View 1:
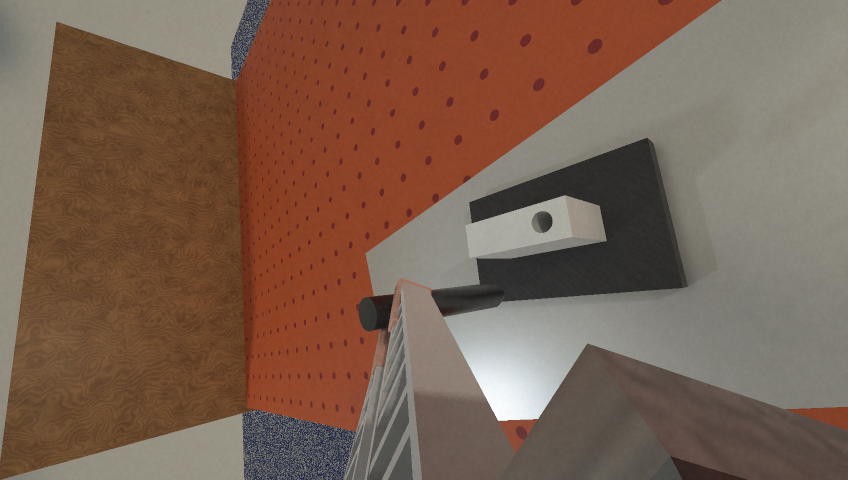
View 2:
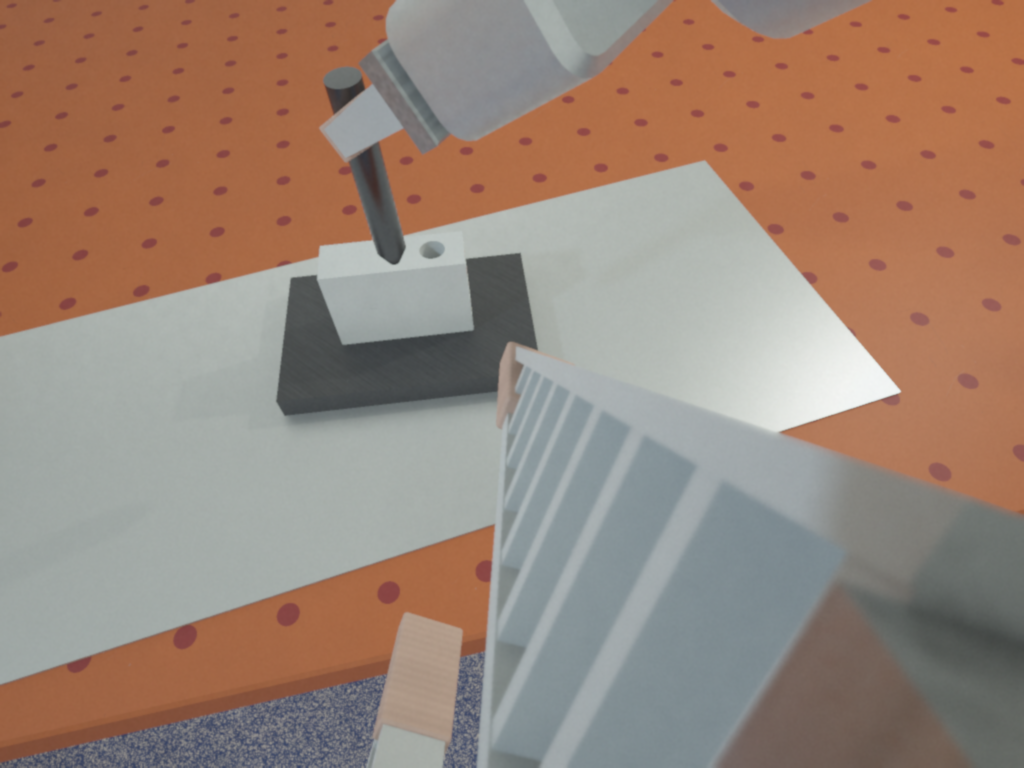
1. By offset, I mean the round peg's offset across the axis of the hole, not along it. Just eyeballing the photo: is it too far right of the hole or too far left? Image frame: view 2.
It's too far left.
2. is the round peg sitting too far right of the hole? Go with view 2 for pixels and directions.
no
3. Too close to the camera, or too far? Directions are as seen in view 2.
Too close.
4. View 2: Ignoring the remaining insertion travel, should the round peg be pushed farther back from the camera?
Yes.
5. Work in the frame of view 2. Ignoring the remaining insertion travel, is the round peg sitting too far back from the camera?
No.
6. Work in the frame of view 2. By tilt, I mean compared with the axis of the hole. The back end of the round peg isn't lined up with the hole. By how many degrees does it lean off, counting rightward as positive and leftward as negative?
-1.5°
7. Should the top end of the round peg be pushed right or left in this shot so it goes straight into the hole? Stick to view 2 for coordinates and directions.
Right.
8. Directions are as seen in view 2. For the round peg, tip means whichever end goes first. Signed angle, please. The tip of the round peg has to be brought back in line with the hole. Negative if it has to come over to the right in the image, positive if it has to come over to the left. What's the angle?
1.5°
